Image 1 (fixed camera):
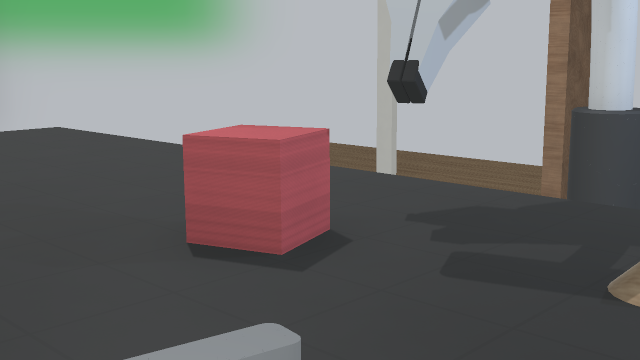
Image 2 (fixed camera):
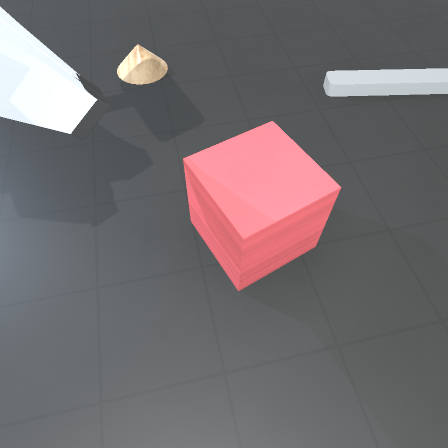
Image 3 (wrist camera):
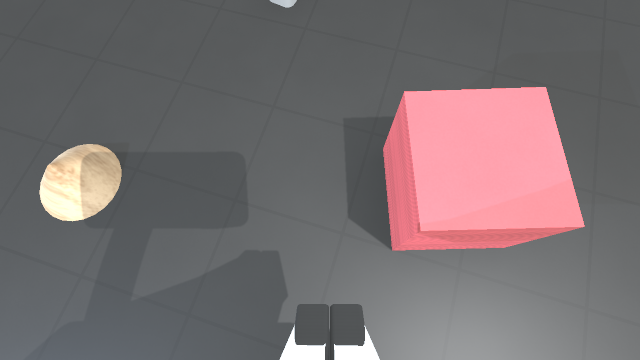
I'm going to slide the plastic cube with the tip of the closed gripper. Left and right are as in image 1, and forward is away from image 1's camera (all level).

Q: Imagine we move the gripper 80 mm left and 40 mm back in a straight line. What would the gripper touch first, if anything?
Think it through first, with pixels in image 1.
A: Path of the gripper's tip: (405, 92) to (244, 98)
Height above the table: 69 mm to 69 mm
Nothing is in the way.
Answer: Nothing
